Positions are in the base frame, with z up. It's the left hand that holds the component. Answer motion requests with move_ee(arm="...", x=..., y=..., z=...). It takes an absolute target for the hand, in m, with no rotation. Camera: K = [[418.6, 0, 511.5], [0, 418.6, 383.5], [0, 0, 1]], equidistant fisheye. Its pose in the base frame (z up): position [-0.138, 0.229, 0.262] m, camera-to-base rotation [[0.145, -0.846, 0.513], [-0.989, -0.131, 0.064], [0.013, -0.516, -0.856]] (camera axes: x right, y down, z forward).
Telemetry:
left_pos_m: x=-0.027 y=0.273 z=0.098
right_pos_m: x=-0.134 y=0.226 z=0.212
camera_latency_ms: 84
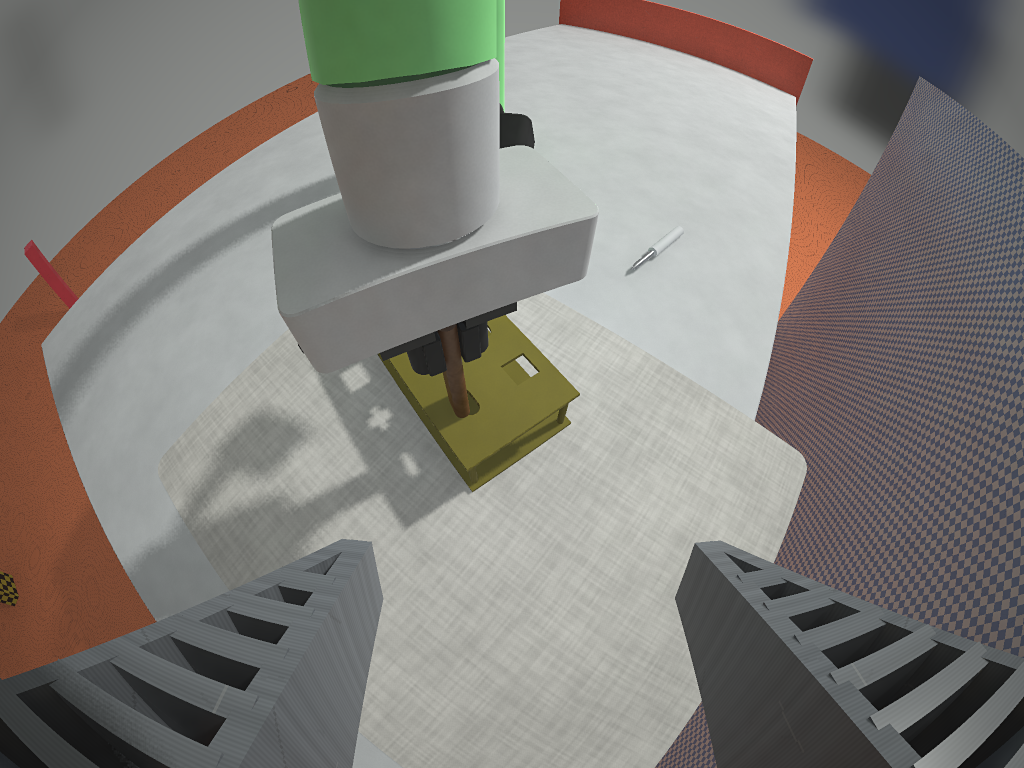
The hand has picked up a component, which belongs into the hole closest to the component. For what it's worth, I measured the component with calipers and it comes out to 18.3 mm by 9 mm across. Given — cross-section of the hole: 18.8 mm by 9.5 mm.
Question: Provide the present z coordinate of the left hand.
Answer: 0.098 m
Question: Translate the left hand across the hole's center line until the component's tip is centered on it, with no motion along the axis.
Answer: move_ee(arm="left", x=-0.024, y=0.269, z=0.098)
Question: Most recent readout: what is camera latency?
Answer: 84 ms
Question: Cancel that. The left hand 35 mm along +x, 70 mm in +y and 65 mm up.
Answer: move_ee(arm="left", x=0.008, y=0.343, z=0.163)
